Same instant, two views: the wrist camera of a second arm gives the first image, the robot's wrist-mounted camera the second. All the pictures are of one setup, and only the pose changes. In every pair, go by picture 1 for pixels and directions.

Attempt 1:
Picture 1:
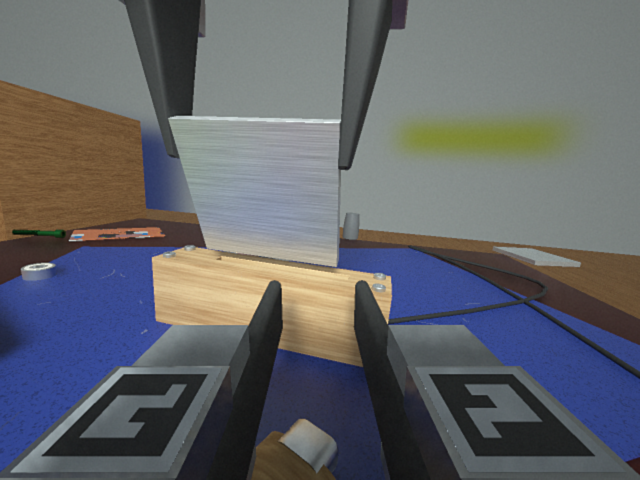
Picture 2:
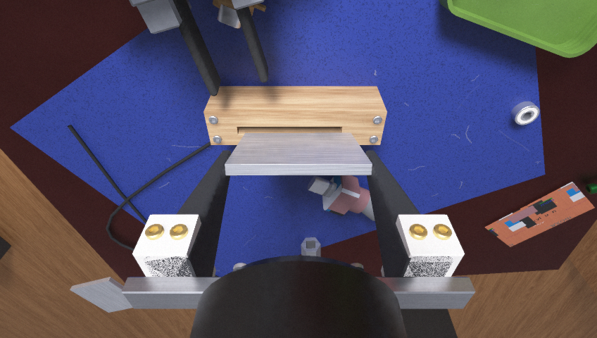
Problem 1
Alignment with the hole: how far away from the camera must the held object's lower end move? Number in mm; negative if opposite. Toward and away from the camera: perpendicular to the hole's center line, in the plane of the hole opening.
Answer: -3

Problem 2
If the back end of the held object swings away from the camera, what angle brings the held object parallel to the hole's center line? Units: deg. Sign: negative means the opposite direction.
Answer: 19.9

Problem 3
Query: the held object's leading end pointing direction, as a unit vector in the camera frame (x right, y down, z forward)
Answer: [0.02, 0.83, 0.56]

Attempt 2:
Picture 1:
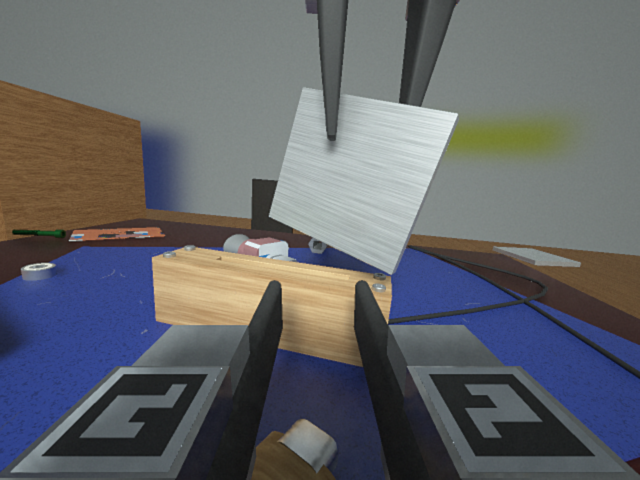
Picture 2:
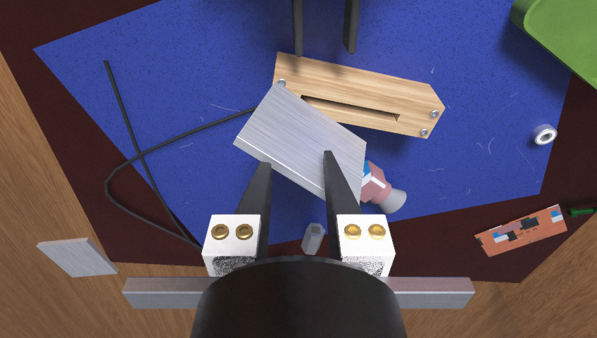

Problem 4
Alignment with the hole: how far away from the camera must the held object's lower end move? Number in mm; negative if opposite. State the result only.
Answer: 6

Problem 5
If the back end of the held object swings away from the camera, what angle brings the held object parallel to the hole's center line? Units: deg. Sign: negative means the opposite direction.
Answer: 3.4

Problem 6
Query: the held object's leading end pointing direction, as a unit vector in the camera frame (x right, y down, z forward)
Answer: [-0.30, 0.92, 0.26]

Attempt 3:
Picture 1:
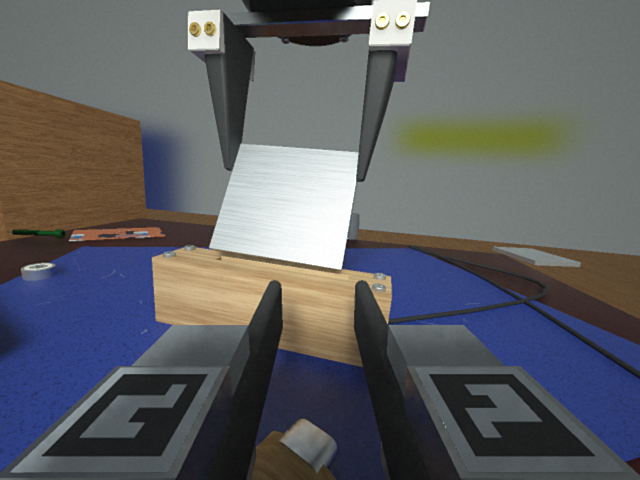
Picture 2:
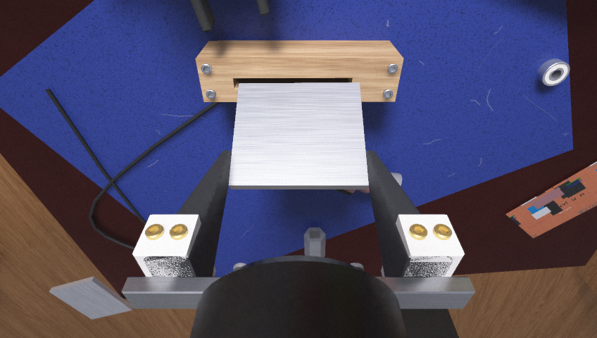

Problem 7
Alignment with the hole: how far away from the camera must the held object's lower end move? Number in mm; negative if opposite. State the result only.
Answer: -1

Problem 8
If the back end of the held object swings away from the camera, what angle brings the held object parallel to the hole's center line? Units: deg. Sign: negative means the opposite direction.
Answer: -26.5

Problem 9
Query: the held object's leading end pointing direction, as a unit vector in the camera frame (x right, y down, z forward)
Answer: [-0.19, 0.95, -0.25]
